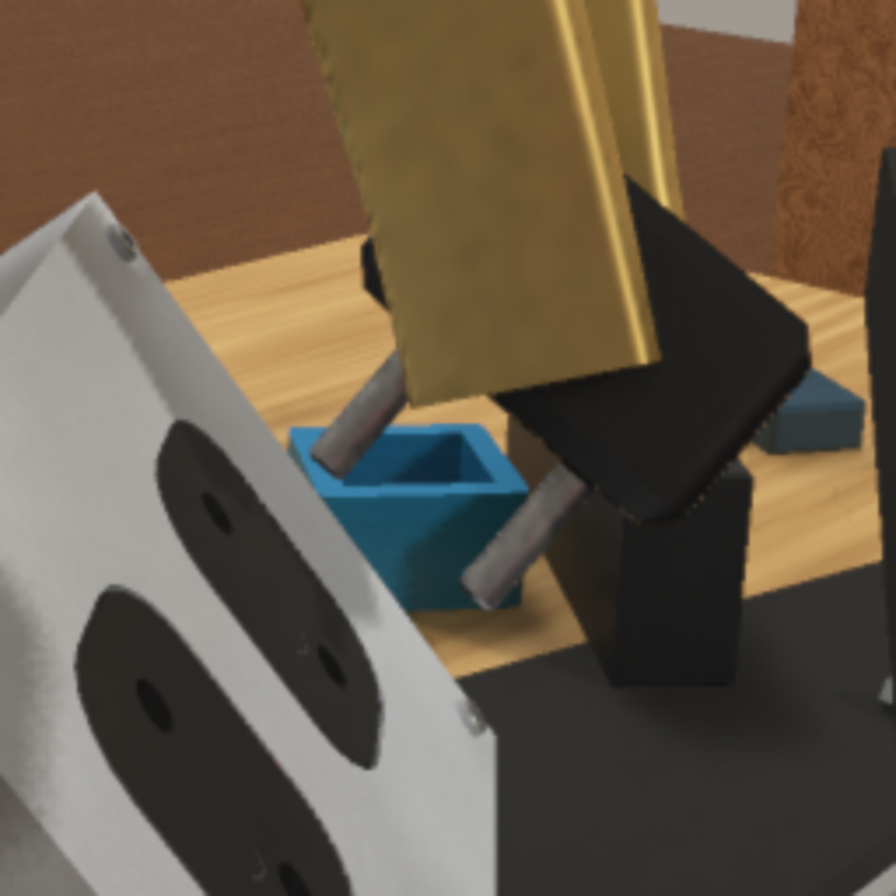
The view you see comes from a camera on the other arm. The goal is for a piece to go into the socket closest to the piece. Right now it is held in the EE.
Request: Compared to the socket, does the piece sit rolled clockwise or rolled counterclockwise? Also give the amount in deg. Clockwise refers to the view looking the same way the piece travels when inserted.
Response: Clockwise, 21 deg
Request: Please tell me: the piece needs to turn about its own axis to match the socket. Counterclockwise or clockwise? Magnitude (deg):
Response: Counterclockwise, 21 deg
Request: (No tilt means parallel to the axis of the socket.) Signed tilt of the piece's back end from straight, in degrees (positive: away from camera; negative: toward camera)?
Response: +11°
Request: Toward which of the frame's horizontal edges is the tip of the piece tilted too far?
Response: Toward the bottom edge
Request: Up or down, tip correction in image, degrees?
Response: Up 17°
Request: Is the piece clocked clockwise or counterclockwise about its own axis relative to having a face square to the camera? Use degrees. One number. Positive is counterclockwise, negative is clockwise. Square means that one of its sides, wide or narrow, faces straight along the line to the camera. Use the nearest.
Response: -6
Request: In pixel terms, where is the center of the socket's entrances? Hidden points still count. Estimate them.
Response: (275, 590)
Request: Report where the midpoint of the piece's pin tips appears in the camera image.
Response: (397, 532)
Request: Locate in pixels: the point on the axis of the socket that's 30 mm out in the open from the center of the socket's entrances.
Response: (536, 425)
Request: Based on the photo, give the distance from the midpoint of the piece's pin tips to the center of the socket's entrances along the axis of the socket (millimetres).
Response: 13 mm
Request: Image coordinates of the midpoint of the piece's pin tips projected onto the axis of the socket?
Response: (388, 519)
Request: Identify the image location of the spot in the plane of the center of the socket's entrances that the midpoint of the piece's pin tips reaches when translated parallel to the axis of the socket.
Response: (284, 603)
